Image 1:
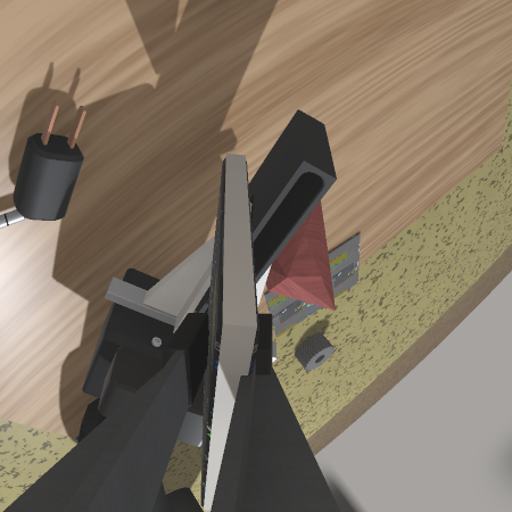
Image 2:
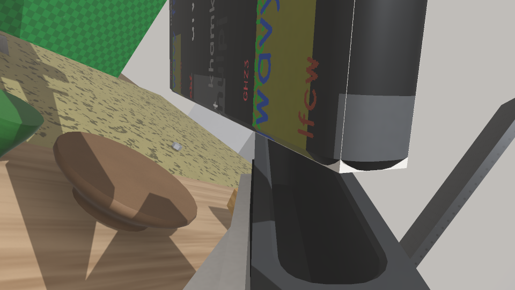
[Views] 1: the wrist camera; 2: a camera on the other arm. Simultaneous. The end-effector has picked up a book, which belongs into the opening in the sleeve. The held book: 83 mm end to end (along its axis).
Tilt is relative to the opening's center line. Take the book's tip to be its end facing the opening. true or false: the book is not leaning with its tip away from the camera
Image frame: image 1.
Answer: false
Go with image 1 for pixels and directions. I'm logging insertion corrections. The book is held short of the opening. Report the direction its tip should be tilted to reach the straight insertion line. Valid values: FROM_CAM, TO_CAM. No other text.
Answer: TO_CAM
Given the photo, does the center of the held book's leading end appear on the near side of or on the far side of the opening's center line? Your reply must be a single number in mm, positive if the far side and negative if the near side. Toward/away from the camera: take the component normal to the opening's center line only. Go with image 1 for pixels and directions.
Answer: -2.4
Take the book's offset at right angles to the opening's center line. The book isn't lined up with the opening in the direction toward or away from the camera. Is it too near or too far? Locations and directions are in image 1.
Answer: Too near
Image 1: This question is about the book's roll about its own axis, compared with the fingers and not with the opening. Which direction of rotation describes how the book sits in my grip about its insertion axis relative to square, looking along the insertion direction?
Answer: Clockwise
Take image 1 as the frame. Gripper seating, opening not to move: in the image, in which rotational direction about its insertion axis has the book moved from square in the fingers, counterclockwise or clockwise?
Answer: Clockwise
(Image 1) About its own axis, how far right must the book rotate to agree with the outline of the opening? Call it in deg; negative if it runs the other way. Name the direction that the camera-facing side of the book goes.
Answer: 21.3
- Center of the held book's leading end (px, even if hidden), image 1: (223, 258)
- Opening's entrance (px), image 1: (256, 257)
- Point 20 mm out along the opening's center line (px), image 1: (254, 291)
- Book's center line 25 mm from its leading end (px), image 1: (222, 299)
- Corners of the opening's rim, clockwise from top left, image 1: (304, 170), (326, 182), (220, 323), (202, 316)
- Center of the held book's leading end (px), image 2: (223, 108)
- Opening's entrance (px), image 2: (290, 132)
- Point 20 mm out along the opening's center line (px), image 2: (293, 26)
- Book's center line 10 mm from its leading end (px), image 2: (224, 52)
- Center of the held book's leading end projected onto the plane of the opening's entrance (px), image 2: (224, 137)
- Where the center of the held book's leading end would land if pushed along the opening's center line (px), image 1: (224, 249)
